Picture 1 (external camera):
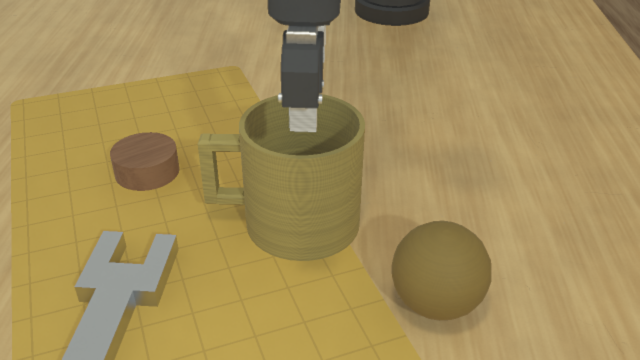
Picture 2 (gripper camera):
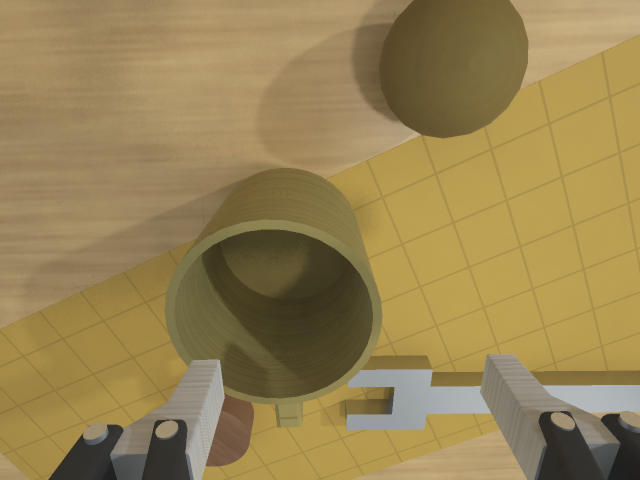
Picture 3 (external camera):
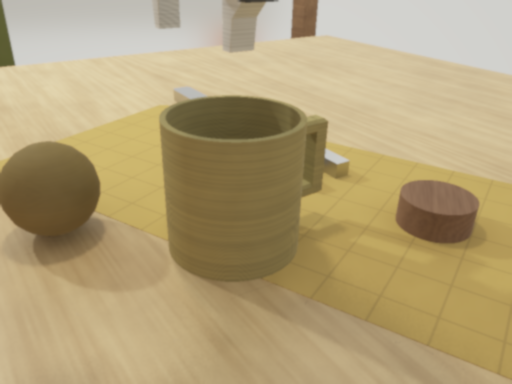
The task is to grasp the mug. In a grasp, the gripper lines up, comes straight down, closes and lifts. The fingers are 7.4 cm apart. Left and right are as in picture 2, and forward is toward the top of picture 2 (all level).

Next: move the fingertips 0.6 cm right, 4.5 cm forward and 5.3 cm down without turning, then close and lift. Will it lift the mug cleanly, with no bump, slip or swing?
No.
